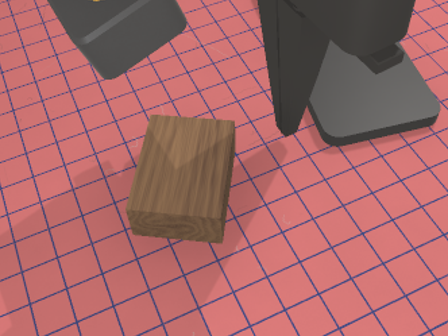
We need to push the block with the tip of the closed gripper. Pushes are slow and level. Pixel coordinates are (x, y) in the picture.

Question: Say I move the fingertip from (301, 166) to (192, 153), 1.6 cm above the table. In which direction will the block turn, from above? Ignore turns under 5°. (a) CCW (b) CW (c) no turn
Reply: a
